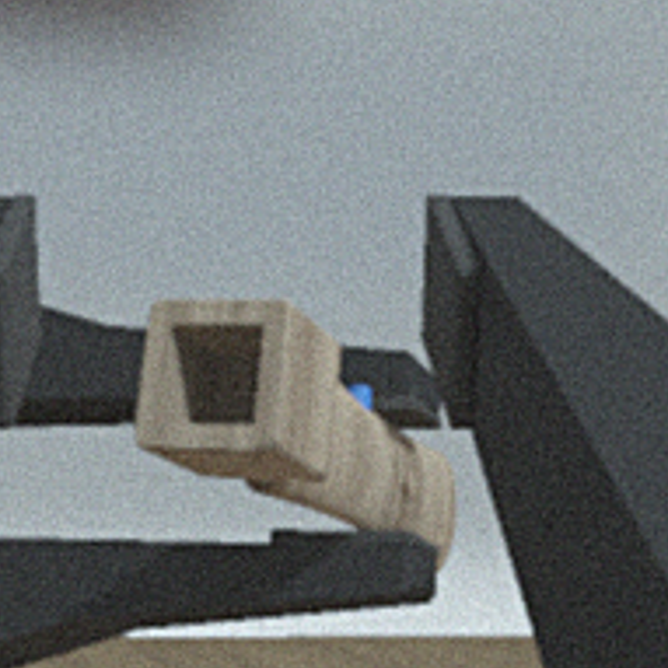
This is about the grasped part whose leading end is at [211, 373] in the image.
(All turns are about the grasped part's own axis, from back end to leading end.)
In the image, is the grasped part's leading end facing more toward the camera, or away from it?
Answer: Toward
